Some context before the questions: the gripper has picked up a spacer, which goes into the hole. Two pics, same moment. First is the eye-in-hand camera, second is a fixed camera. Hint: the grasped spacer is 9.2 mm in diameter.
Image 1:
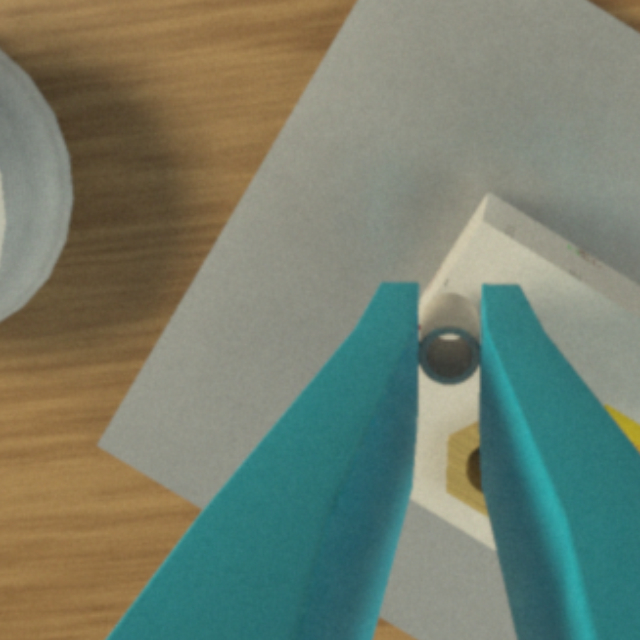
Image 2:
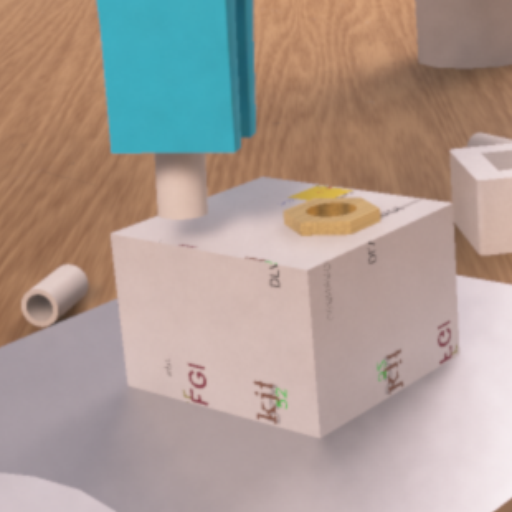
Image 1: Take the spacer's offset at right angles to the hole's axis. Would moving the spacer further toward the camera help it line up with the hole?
No

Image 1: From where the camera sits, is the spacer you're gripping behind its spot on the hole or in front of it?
In front

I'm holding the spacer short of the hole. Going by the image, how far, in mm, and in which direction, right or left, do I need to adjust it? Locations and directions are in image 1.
10.6 mm, right

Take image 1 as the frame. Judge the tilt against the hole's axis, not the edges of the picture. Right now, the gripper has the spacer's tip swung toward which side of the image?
Left

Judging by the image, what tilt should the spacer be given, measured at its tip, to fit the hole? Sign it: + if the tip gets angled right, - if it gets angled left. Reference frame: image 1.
4°
